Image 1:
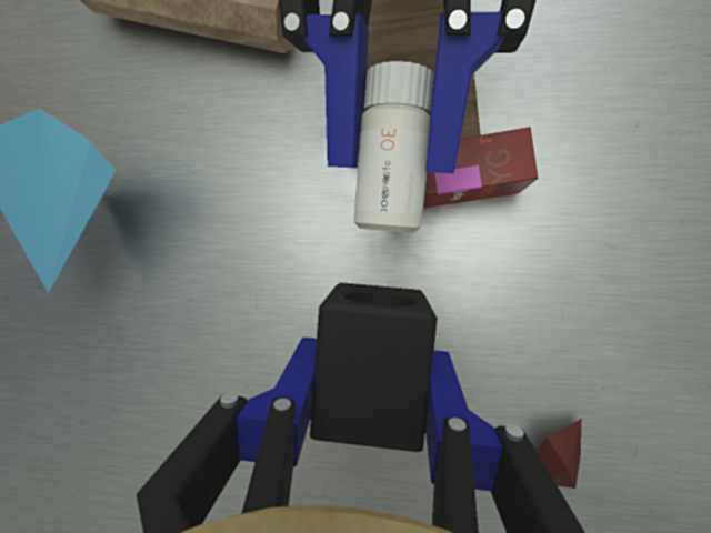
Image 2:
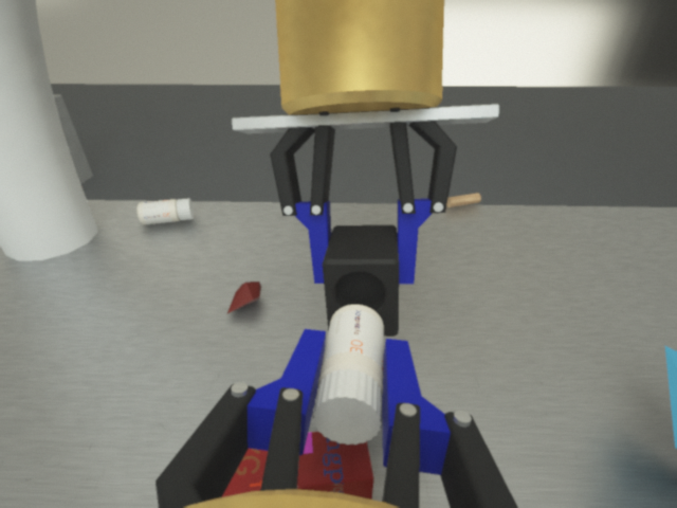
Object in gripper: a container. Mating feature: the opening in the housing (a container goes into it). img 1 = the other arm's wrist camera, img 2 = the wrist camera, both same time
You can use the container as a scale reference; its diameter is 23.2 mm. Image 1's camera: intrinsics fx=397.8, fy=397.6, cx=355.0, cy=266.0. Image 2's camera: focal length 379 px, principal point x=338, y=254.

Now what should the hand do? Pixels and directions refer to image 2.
It's lined up and straight, so push it straight in.
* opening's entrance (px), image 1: x=380, y=297
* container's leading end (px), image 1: x=386, y=230
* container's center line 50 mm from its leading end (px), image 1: x=400, y=79
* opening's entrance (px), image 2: x=360, y=294
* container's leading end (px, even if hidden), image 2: x=356, y=324
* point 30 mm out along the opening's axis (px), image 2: x=356, y=332
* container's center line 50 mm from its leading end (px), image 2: x=347, y=418
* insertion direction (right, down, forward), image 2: [0.11, -0.45, 0.89]
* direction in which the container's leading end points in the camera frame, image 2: [0.11, -0.45, 0.89]
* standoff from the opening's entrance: 2.36 cm
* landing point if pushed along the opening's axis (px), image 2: x=360, y=294
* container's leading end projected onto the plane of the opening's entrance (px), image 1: x=380, y=297
